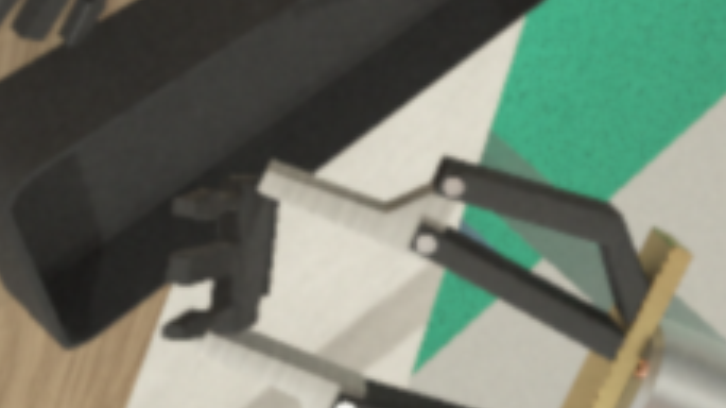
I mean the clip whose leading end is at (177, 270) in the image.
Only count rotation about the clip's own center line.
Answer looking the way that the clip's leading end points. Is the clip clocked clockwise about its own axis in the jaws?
yes

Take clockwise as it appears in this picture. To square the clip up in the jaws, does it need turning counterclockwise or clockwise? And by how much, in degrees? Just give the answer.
19.2° clockwise

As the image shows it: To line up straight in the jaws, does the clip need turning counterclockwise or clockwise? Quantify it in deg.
19.2° clockwise
